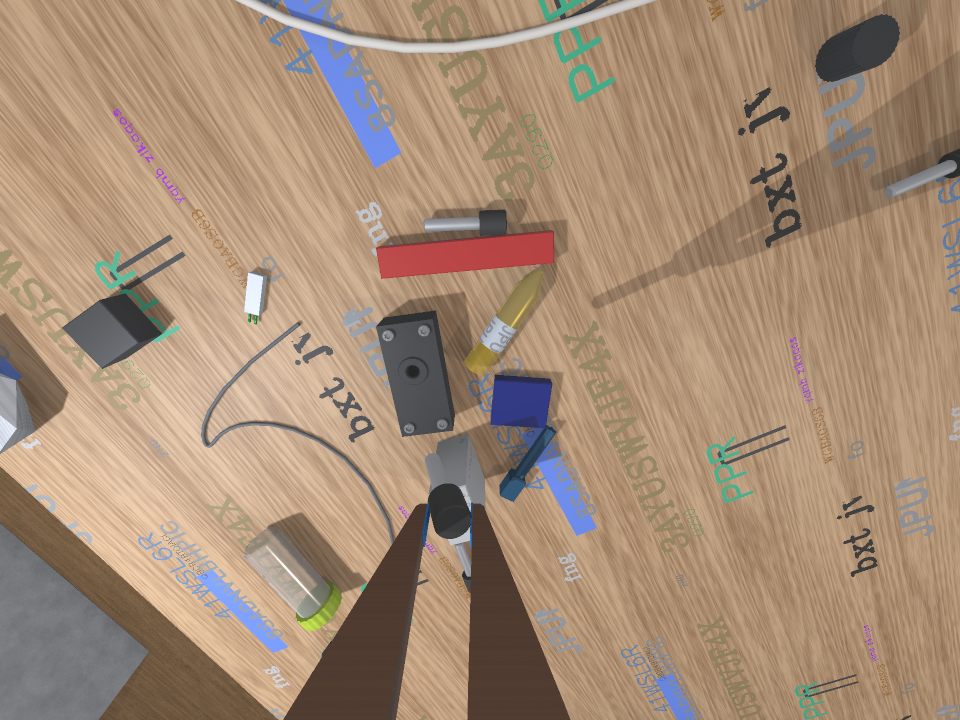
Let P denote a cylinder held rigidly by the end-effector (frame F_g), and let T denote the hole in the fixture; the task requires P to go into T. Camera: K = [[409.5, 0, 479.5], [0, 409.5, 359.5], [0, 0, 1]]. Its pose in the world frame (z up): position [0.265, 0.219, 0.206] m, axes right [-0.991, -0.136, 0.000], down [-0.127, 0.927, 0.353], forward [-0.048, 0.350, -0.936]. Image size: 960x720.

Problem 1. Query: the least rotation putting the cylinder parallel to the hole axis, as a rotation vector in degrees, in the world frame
[-7, 15, 0]

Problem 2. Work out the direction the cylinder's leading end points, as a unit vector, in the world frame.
[0.26, 0.12, -0.96]

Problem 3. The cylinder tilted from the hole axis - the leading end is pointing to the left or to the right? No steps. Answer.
Left

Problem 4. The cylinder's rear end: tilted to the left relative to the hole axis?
No

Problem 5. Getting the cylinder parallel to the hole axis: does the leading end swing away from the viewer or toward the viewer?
Toward

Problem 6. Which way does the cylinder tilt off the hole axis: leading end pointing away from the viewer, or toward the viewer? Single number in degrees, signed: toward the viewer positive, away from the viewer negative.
-10

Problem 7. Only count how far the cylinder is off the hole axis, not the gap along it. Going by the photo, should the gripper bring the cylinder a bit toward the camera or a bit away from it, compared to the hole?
A bit toward the camera, 6.9 mm.

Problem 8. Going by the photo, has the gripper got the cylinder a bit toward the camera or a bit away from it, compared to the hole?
A bit away from the camera, 6.9 mm.

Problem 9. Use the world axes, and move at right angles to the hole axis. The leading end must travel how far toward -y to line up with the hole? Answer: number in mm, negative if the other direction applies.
10.1
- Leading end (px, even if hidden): (431, 458)
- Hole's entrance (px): (412, 371)
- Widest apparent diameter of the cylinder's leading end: 11 px
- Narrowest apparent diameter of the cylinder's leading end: 9 px
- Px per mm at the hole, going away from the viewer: 1.7
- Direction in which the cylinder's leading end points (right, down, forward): [-0.27, -0.26, 0.93]
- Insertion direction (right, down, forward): [0.00, -0.35, 0.94]
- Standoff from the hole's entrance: 64.0 mm
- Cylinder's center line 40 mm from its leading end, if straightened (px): (418, 531)
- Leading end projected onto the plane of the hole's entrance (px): (444, 392)
